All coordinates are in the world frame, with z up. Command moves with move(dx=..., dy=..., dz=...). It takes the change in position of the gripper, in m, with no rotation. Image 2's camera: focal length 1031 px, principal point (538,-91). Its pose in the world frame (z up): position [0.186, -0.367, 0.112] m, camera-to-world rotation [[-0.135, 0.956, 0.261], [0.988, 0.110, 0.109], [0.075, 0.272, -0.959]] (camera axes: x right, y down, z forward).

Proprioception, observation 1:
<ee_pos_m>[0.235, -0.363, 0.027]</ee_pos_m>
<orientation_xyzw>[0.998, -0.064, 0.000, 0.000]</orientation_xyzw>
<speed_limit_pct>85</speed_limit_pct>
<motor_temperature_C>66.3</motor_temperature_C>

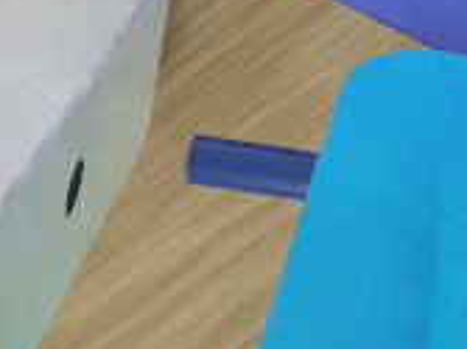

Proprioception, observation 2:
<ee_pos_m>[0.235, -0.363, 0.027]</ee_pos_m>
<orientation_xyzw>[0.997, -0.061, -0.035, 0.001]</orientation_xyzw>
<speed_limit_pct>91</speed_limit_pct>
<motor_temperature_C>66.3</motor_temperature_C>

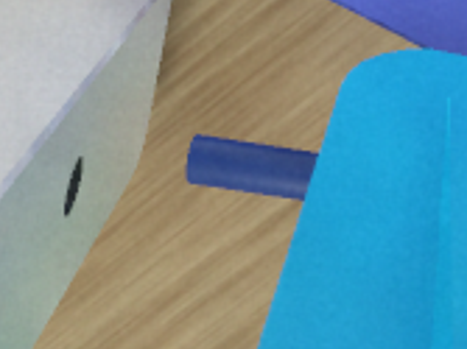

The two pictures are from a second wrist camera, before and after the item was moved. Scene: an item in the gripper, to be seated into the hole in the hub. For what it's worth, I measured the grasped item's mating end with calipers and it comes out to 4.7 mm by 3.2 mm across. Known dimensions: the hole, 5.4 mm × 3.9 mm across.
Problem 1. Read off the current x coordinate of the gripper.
0.235

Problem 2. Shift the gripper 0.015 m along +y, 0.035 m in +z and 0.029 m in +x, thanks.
move(dx=0.029, dy=0.015, dz=0.035)
